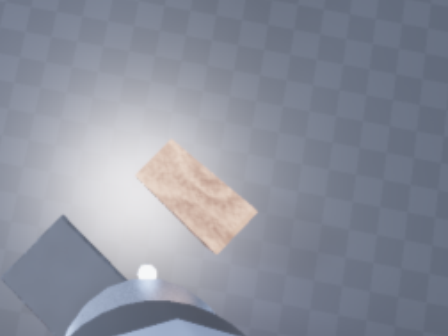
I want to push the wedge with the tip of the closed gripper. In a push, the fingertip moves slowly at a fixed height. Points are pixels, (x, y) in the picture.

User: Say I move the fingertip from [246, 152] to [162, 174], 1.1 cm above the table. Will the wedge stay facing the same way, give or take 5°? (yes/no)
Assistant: no

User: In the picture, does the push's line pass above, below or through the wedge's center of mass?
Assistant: Above it

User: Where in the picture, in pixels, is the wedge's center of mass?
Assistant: [200, 202]

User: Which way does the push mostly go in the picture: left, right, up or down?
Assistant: left
